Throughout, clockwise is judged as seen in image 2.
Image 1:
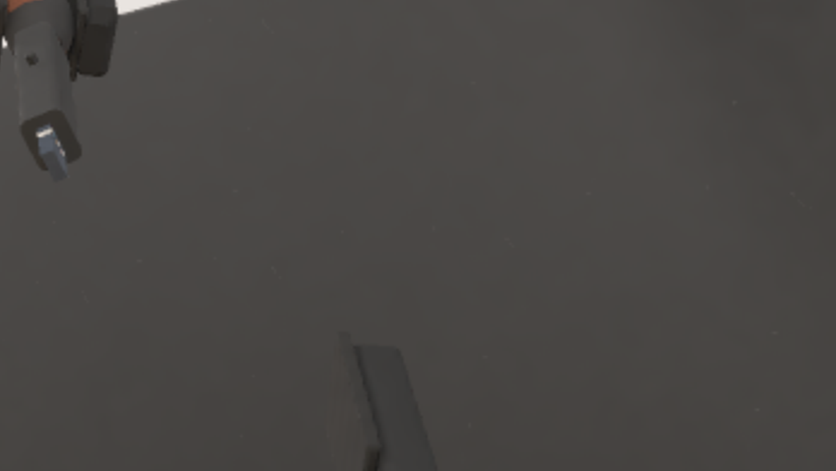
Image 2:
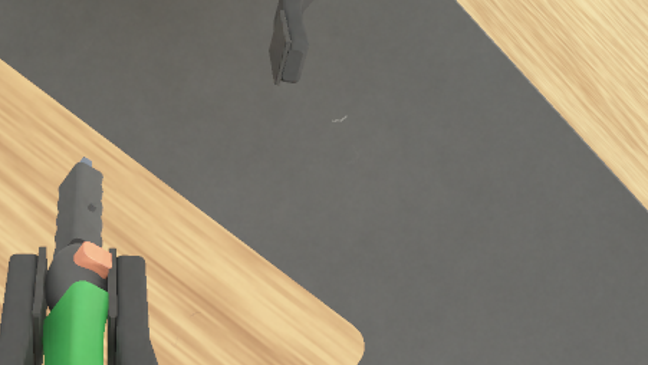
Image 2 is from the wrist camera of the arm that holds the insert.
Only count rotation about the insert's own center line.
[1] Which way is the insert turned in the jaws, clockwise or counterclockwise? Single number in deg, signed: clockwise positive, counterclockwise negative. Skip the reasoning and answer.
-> 32
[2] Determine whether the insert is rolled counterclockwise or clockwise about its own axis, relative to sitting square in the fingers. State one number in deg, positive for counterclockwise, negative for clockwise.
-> -32
